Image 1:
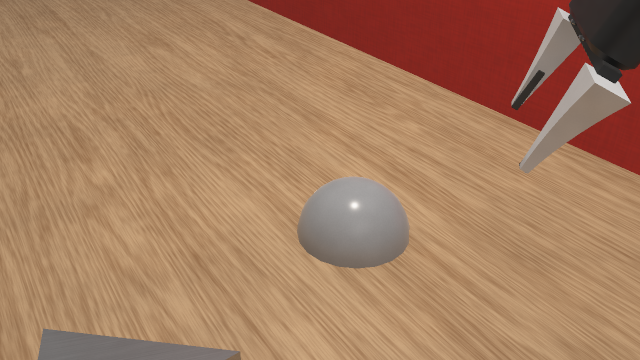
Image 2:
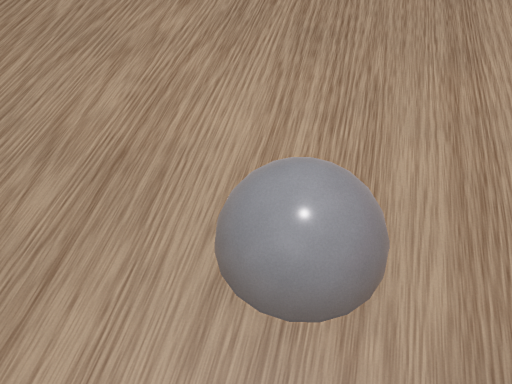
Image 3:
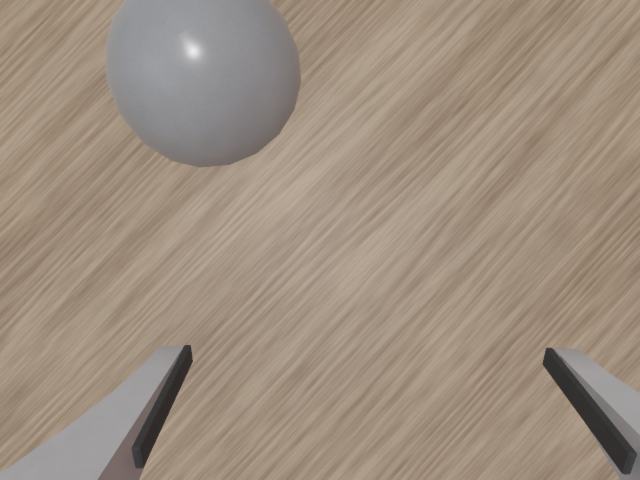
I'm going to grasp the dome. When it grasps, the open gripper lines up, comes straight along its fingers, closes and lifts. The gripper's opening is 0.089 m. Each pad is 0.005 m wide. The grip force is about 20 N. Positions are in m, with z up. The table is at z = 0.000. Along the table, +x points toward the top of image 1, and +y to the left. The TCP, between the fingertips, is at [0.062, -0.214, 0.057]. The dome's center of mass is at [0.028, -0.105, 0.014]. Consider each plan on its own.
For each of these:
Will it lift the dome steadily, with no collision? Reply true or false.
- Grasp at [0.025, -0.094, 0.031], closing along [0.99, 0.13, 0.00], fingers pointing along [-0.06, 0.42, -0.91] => false
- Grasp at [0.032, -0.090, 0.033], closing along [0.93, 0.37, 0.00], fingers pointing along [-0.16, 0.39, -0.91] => false
